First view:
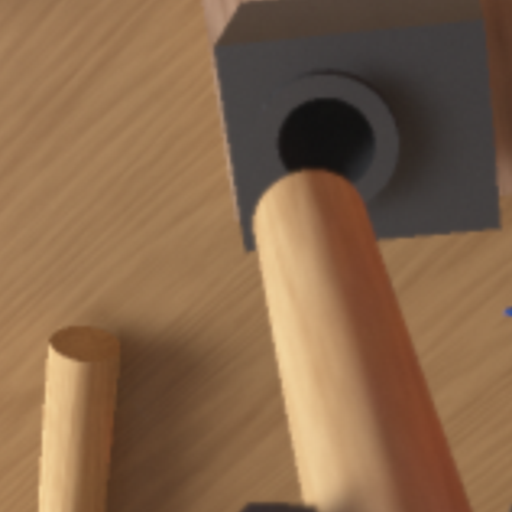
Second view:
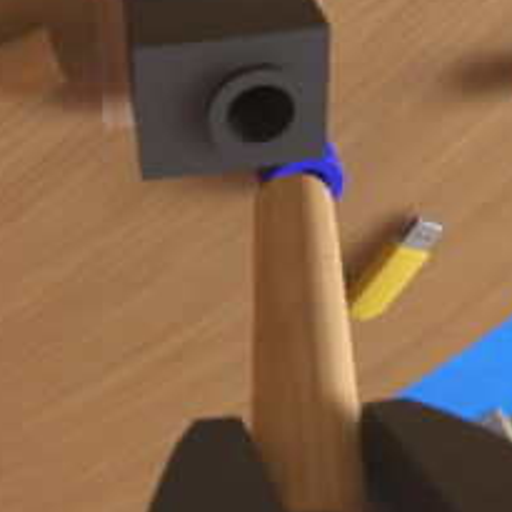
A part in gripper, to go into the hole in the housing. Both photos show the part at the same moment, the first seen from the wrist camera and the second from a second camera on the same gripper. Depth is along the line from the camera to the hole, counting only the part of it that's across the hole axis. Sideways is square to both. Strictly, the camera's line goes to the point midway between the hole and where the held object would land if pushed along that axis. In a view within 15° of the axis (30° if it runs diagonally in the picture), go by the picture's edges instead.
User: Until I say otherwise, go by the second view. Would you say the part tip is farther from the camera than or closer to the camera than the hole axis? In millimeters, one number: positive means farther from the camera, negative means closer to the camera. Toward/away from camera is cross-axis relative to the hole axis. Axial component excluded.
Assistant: 0.3

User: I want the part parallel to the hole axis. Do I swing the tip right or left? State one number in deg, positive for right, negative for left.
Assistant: -8

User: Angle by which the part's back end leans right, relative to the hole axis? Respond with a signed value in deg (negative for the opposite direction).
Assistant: -8

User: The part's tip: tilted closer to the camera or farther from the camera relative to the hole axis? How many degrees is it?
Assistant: farther, 9 deg

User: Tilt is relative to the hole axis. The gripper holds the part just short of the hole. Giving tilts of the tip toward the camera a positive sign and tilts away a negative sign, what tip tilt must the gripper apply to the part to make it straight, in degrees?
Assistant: +9°
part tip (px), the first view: (310, 221)
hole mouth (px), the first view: (326, 144)
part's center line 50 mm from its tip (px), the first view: (359, 409)
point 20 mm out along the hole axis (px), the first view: (318, 182)
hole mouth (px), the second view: (260, 114)
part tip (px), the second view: (293, 206)
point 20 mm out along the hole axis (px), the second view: (276, 159)
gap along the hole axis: 38.3 mm
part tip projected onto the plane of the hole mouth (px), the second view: (260, 115)
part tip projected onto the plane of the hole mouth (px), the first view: (326, 143)
